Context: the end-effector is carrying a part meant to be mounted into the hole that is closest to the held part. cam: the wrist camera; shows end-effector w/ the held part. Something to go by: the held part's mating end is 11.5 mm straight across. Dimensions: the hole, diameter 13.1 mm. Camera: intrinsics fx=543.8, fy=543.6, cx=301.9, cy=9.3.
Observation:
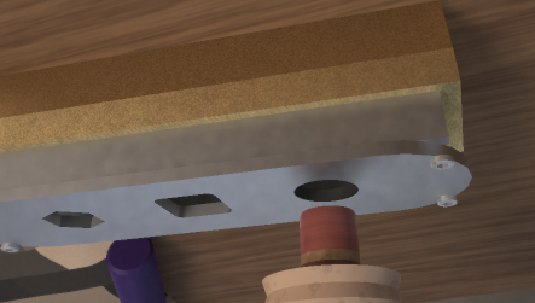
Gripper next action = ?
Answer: It's lined up and straight, so push it straight in.
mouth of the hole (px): [326, 191]
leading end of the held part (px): [327, 214]
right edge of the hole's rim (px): [357, 189]
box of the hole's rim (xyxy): [295, 180, 357, 201]
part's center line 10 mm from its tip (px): [330, 267]
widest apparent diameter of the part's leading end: 54 px
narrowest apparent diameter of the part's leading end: 16 px
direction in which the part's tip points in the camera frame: [-0.03, -0.80, 0.60]
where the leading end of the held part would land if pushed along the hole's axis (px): [326, 191]
